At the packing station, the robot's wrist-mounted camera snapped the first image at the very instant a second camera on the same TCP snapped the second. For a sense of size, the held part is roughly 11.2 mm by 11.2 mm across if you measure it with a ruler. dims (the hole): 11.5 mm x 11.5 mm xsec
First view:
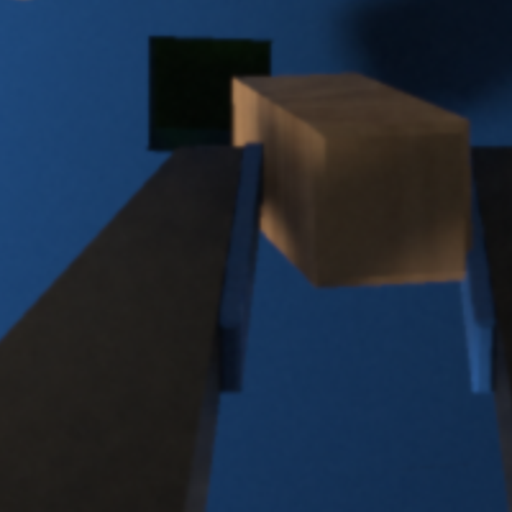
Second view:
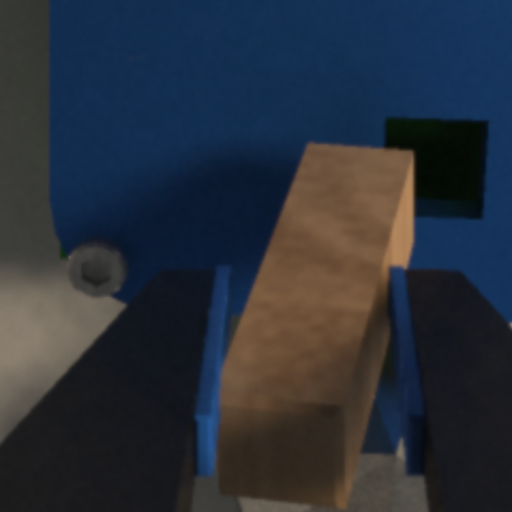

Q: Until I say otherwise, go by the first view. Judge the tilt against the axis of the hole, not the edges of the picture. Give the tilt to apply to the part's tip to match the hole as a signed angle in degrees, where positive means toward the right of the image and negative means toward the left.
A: +9°
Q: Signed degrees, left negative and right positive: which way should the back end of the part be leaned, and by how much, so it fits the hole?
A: -9°
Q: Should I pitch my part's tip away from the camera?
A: No.
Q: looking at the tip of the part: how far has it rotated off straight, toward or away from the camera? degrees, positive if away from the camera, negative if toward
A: +15°
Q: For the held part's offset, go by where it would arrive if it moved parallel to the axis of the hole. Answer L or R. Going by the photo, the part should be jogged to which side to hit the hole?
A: L
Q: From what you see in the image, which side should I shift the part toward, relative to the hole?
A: The left
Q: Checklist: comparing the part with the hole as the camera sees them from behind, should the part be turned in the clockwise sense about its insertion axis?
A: Yes
